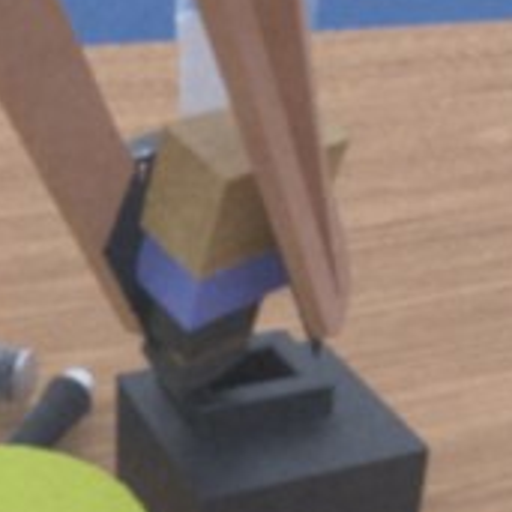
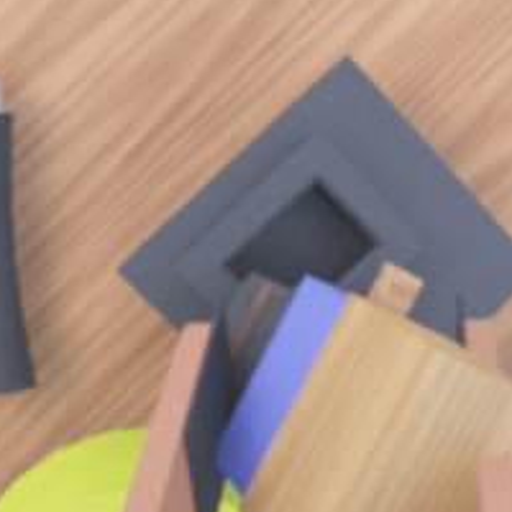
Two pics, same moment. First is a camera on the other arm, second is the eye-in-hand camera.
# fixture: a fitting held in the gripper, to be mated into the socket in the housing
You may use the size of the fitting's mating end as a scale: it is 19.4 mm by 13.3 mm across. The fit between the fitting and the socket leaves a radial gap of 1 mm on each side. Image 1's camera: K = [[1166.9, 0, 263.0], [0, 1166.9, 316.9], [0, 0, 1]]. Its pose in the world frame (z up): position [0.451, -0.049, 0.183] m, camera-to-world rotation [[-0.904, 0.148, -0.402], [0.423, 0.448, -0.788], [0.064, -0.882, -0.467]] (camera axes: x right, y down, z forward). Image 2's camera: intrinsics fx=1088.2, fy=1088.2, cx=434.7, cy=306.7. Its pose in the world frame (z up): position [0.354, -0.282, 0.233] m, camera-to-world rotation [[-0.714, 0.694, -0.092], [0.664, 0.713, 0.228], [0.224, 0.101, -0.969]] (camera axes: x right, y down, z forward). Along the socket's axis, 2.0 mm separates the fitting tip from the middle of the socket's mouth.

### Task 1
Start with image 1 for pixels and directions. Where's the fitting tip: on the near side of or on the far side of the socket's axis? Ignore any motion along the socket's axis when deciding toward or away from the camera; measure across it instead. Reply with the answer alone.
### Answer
near side
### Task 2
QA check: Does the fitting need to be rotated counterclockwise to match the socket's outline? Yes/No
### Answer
No
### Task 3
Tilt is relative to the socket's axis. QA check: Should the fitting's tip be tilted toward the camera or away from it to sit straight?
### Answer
The tip should be tilted 15° toward the camera.
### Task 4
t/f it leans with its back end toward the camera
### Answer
true
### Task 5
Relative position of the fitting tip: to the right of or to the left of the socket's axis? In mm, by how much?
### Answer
left, 13.3 mm
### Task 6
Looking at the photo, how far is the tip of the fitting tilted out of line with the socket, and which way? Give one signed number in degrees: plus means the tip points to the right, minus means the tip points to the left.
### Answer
-11°
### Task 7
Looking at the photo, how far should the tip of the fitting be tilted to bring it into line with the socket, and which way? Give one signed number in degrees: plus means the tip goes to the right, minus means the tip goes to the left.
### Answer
11°
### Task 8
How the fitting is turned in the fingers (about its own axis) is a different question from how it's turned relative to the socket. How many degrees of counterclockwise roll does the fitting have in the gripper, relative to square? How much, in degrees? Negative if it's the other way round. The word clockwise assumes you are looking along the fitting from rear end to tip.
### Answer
-32
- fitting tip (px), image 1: (187, 373)
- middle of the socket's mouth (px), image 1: (245, 365)
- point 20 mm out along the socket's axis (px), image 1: (250, 289)
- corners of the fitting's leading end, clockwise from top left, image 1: (152, 370), (196, 350), (220, 375), (177, 396)
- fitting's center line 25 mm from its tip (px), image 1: (210, 294)
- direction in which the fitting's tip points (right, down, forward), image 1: [-0.25, 0.70, 0.67]
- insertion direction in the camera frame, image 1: [-0.06, 0.88, 0.47]
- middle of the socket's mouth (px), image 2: (303, 256)
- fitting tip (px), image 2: (246, 328)
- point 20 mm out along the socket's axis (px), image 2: (317, 263)
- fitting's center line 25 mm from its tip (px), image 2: (299, 378)
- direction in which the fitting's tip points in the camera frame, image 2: [-0.46, -0.28, 0.84]
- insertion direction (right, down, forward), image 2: [-0.22, -0.10, 0.97]
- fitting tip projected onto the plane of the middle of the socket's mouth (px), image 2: (246, 327)
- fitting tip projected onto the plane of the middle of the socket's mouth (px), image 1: (186, 381)
